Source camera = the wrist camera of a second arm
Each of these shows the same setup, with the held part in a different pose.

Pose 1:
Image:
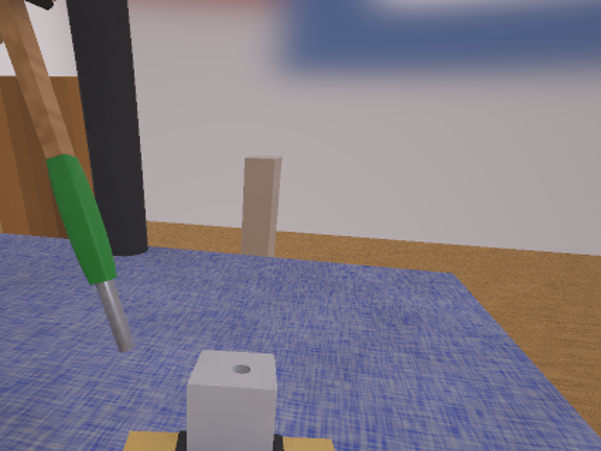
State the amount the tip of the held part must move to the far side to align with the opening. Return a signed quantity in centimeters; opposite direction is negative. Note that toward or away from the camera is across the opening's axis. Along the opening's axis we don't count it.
-1.1
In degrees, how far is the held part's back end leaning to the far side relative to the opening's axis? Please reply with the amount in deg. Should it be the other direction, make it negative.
+4
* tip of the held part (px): [127, 349]

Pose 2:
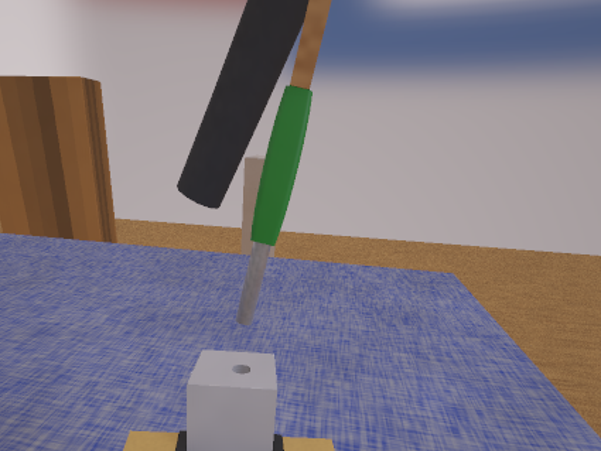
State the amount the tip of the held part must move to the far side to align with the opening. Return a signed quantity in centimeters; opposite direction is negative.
0.0
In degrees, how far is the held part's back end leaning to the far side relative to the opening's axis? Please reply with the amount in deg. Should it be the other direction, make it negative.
-1
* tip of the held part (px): [243, 321]

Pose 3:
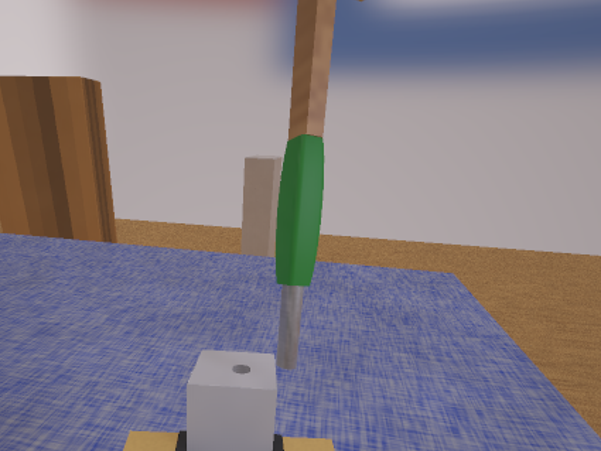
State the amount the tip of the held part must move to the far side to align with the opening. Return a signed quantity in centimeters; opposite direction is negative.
+0.4
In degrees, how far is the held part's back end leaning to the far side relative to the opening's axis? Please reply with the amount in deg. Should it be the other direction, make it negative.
+6
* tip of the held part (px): [286, 366]

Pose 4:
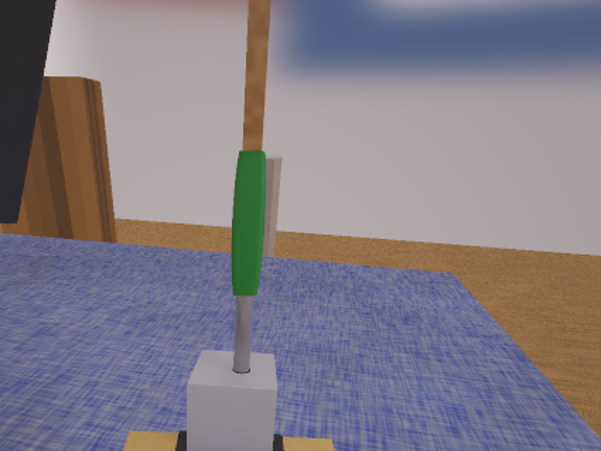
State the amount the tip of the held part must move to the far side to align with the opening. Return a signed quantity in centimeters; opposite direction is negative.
0.0
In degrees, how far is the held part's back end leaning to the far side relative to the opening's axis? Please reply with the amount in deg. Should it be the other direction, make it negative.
0
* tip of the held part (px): [241, 368]

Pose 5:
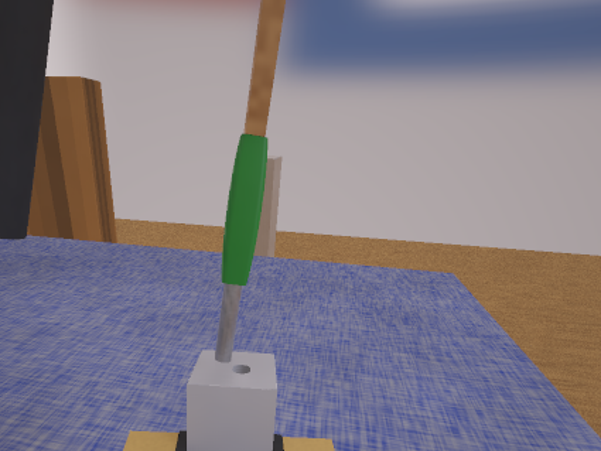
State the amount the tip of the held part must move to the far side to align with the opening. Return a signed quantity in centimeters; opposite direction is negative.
+0.1
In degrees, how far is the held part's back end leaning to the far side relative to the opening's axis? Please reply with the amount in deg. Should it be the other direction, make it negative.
0
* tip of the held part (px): [222, 358]

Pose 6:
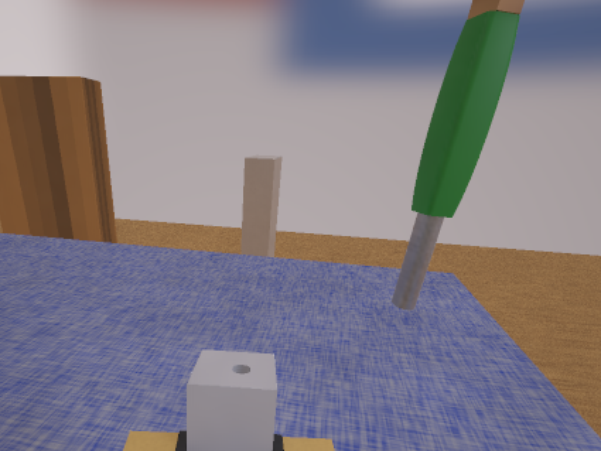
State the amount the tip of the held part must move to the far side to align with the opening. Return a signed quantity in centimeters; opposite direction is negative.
+0.1
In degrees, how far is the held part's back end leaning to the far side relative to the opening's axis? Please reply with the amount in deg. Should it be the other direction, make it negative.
-8
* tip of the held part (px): [402, 305]

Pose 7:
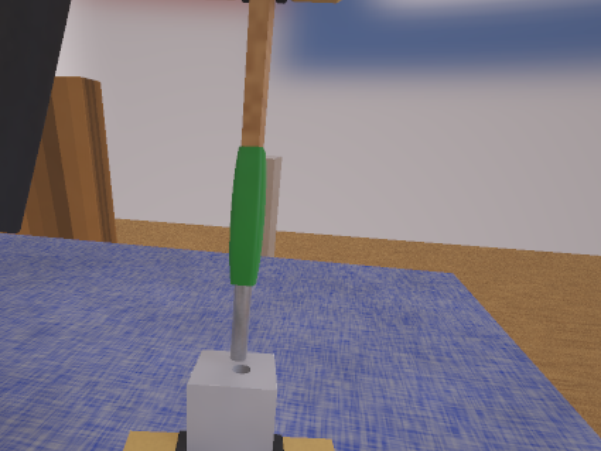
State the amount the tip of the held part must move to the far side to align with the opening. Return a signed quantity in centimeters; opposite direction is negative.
-0.3
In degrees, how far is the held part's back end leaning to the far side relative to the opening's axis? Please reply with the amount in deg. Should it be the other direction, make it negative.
+3
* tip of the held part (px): [238, 358]

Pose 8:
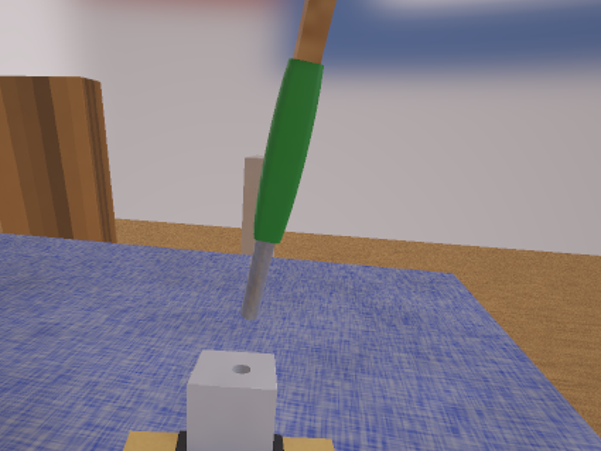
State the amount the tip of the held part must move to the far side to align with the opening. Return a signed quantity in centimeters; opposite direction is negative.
+0.1
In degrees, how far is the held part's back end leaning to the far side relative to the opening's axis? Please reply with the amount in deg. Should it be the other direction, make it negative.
-17
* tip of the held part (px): [248, 314]
